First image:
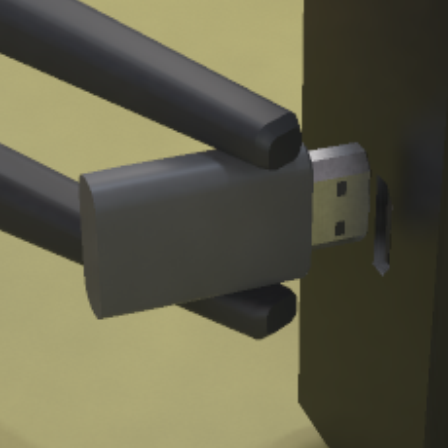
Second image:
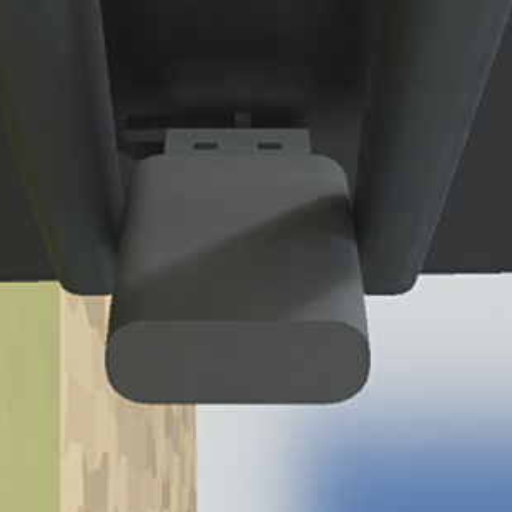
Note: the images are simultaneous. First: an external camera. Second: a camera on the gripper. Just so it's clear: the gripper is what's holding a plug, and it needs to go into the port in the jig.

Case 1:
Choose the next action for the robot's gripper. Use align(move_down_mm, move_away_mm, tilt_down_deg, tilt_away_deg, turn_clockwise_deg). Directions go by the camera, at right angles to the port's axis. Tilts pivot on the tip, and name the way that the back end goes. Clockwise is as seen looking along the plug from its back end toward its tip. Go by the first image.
align(5.1, 3.1, 0, 0, -1)
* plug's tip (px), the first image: [363, 195]
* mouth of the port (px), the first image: [382, 228]
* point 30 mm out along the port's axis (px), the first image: [177, 270]
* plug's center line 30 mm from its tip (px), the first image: [153, 235]
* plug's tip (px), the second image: [237, 148]
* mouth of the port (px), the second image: [179, 138]
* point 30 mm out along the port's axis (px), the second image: [165, 286]
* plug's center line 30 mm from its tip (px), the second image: [237, 305]
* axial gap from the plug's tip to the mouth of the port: 3.1 mm
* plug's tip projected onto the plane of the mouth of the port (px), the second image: [237, 135]
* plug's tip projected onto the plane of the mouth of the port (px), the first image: [384, 190]
